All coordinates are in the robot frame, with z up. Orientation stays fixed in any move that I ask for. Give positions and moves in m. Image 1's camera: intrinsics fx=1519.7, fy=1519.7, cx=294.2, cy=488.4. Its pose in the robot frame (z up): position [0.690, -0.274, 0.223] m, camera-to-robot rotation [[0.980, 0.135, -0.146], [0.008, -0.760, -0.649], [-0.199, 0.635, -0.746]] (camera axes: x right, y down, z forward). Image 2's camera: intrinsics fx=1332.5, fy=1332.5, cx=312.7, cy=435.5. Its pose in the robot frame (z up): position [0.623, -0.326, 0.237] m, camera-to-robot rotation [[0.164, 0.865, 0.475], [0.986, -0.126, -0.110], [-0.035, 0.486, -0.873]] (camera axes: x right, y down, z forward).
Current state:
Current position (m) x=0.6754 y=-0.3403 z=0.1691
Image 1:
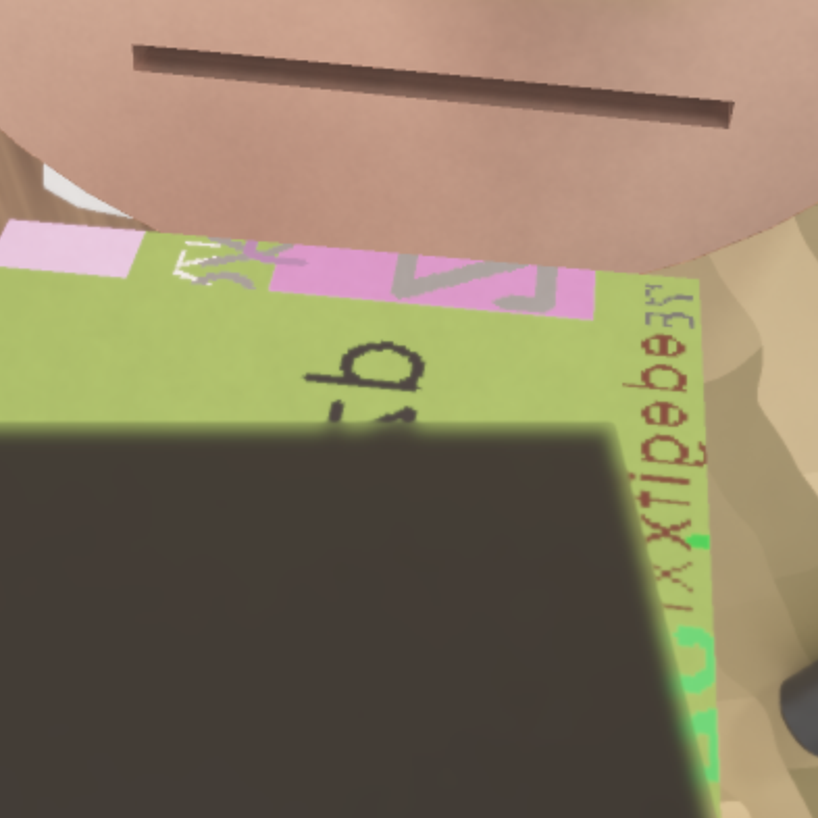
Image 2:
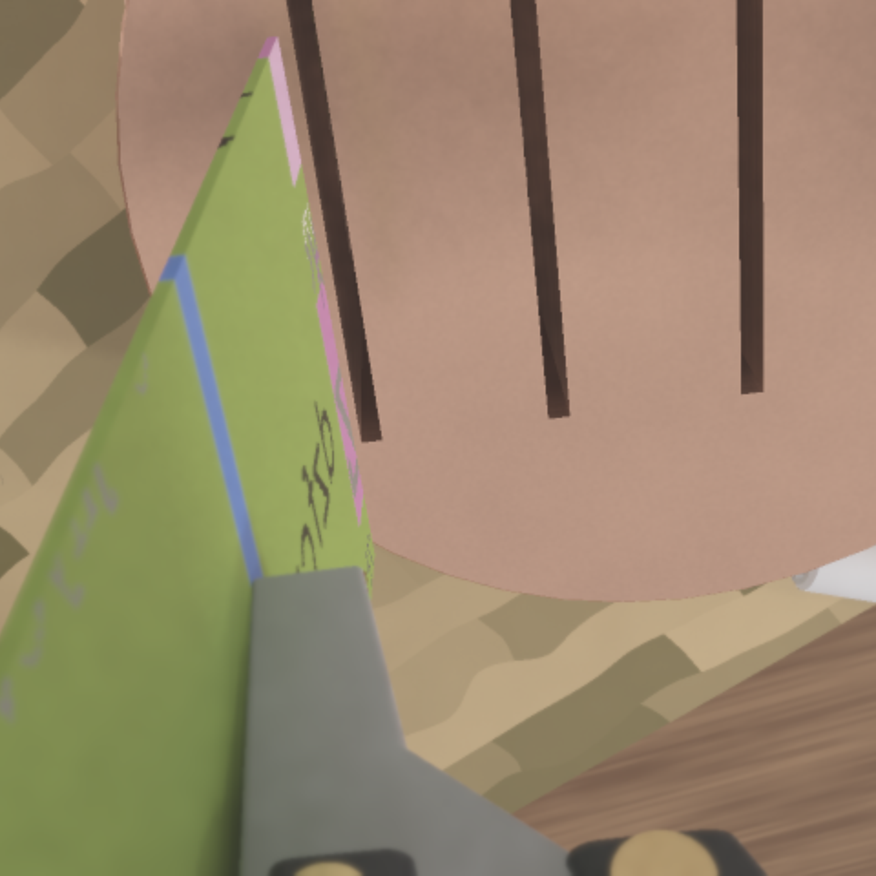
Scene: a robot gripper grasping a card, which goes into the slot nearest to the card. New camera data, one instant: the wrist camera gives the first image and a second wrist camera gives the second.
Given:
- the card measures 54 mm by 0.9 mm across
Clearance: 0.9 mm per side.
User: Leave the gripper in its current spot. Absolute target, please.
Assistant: x=0.6754 y=-0.3403 z=0.1691

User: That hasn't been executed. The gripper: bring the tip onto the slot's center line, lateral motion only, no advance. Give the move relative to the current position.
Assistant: x=0.0021 y=0.0000 z=0.0000
